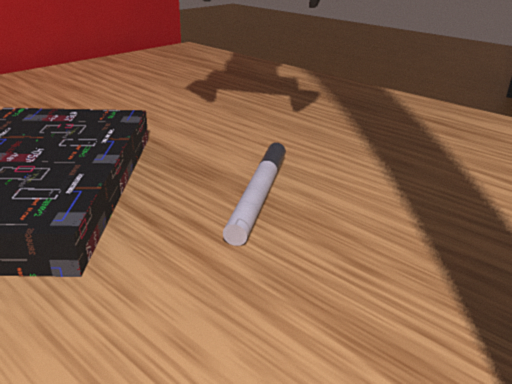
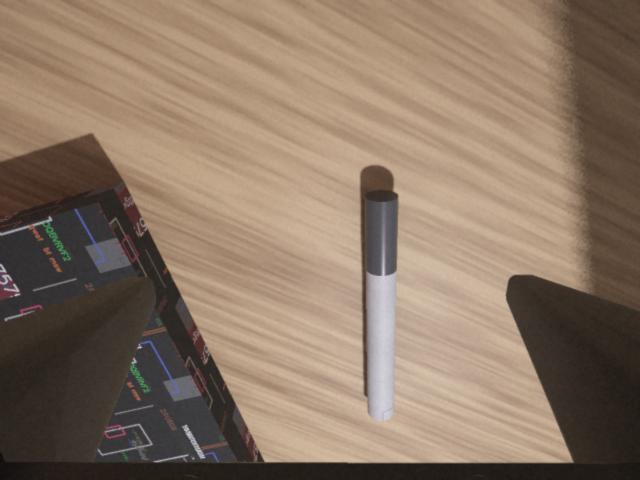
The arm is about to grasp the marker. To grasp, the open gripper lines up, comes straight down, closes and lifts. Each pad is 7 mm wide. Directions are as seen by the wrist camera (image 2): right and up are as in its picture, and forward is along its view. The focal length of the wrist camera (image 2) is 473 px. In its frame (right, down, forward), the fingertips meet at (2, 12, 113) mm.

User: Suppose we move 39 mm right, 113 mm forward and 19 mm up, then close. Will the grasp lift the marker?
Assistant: No.
